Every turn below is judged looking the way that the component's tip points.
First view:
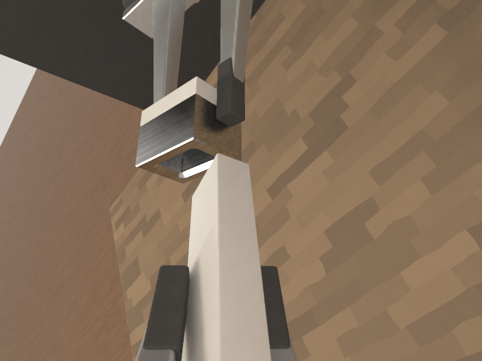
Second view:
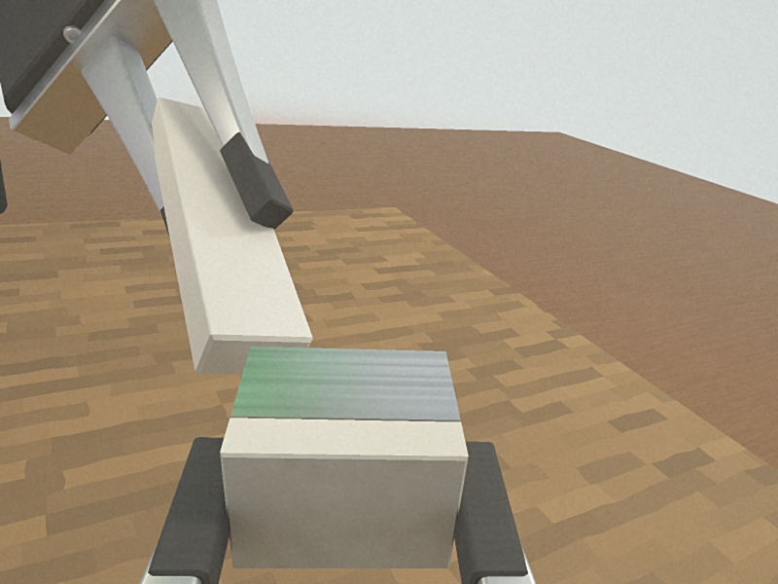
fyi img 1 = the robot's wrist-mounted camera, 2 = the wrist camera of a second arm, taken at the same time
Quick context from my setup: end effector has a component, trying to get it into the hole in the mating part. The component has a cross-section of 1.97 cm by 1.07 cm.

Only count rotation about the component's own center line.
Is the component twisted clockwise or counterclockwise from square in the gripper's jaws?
Clockwise
